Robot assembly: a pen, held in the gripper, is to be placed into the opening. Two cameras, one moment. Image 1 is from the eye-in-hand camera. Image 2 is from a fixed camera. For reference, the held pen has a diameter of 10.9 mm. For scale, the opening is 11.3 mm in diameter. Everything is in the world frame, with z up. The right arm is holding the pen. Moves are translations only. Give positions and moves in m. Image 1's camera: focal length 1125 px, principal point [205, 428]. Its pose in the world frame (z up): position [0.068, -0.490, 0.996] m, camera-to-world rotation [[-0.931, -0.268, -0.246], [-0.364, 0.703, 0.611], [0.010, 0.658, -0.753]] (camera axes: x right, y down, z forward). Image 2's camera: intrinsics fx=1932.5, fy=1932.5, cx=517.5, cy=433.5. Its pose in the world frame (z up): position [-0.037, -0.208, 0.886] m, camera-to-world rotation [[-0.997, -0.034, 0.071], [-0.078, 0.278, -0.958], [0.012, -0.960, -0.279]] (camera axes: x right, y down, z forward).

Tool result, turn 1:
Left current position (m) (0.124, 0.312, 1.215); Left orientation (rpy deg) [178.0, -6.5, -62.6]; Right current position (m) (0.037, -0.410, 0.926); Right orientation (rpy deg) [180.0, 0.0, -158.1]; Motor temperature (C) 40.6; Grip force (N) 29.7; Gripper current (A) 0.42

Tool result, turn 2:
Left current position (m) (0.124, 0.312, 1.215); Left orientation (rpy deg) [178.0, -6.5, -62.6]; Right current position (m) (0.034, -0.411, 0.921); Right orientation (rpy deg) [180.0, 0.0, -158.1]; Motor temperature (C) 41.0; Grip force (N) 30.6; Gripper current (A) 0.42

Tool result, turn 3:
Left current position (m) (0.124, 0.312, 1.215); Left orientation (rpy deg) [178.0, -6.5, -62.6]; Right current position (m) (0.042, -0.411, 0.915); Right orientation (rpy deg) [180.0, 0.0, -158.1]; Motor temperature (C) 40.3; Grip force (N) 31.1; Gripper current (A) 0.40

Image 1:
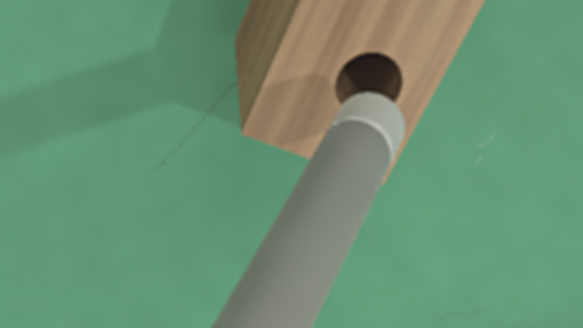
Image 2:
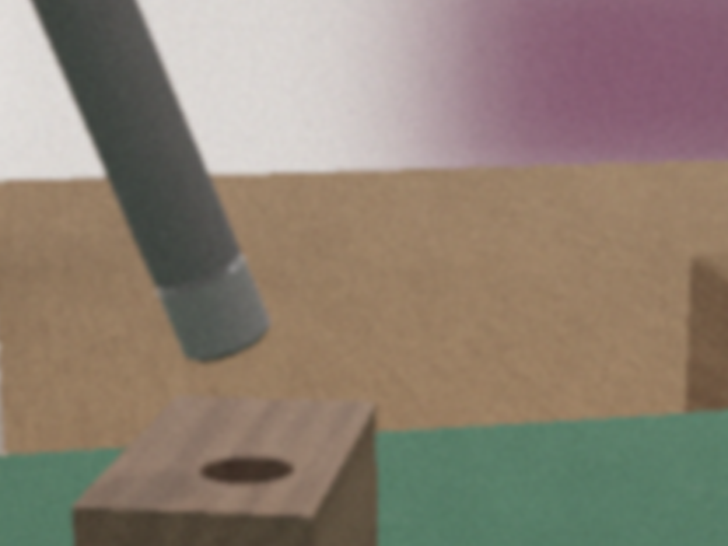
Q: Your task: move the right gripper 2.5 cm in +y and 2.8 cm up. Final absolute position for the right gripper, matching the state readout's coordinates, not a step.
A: (0.042, -0.386, 0.943)
